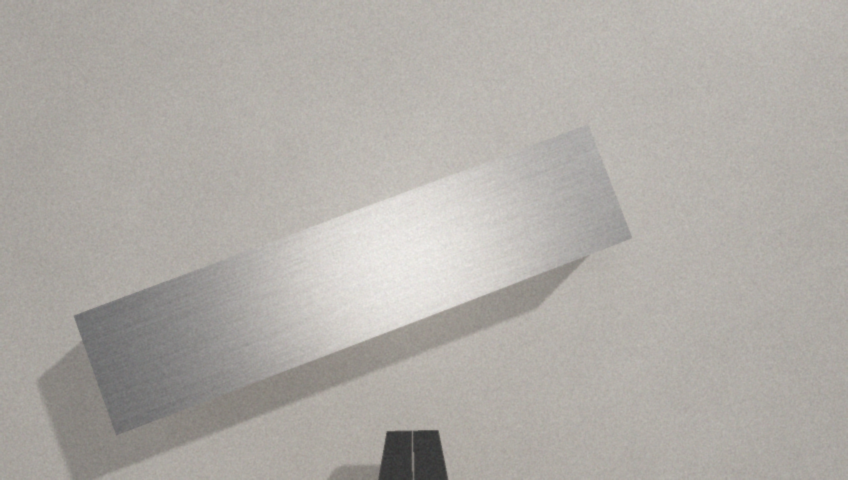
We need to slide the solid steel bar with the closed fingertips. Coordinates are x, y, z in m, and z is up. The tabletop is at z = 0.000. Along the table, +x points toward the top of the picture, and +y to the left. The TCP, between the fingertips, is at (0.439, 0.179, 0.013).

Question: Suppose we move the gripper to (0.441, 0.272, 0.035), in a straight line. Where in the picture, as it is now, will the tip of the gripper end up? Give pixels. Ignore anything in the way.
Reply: (8, 463)

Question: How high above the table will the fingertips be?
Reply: 0.035 m

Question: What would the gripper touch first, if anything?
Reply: Nothing
